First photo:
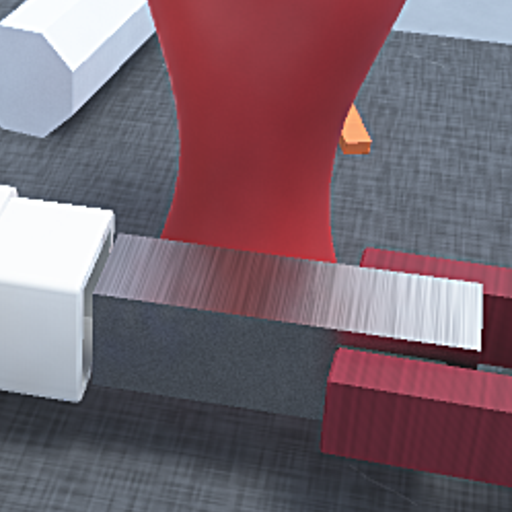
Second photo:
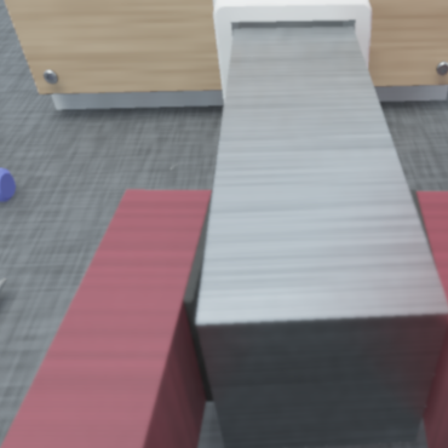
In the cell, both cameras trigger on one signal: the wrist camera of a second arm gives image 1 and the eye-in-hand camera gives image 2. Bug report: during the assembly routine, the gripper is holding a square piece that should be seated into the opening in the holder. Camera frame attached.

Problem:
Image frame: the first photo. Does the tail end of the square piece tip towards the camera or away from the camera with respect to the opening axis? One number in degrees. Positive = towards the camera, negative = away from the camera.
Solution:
0

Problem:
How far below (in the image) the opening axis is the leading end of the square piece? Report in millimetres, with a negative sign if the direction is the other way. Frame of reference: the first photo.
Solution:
0.1
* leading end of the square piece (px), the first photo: (105, 308)
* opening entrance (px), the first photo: (96, 306)
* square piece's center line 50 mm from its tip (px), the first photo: (346, 343)
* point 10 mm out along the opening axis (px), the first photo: (143, 313)
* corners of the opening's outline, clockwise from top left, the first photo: (110, 227), (108, 320), (82, 386), (83, 290)
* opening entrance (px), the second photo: (294, 82)
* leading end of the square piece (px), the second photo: (295, 86)
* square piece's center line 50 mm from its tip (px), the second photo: (309, 240)
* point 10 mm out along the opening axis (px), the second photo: (297, 104)
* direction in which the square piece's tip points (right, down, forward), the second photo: [-0.07, -0.70, 0.71]
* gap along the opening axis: 1.9 mm
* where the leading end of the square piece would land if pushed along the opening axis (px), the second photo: (294, 82)
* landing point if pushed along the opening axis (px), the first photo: (96, 306)
